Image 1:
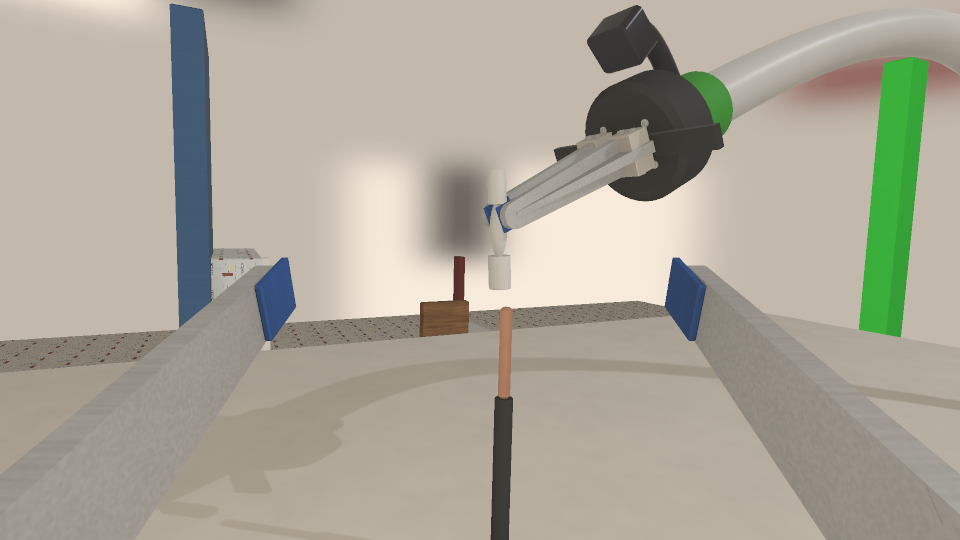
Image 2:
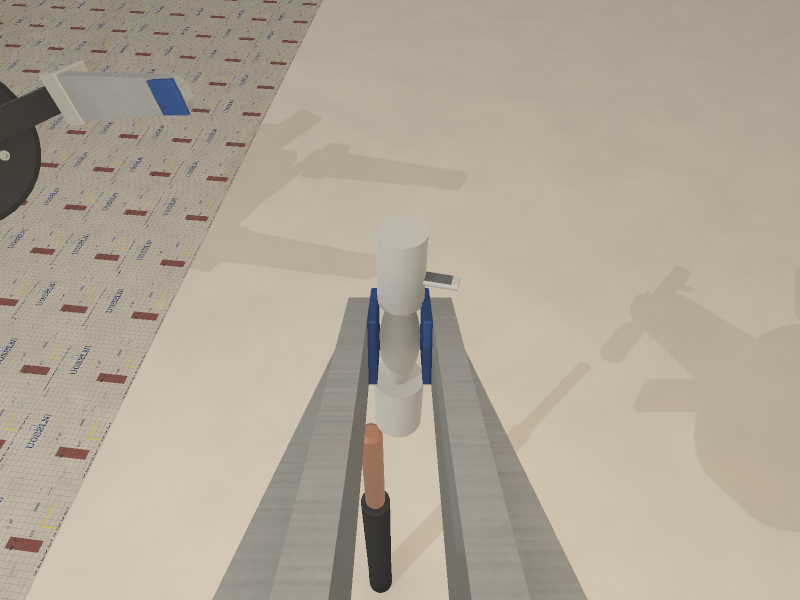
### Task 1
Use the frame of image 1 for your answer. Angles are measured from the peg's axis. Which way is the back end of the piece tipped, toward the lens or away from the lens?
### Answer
Toward the lens
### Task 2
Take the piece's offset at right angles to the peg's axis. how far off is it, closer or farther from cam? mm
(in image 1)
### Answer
farther, 7 mm
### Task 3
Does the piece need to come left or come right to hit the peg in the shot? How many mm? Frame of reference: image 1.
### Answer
Right, 4 mm
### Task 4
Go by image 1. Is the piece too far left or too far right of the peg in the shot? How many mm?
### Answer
Left, 4 mm
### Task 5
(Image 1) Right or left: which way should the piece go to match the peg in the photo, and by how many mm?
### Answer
Right, 4 mm
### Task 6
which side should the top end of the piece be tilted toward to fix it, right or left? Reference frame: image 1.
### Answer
right
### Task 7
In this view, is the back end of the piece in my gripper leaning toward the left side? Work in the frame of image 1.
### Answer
Yes
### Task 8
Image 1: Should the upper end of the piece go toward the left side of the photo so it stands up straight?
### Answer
No
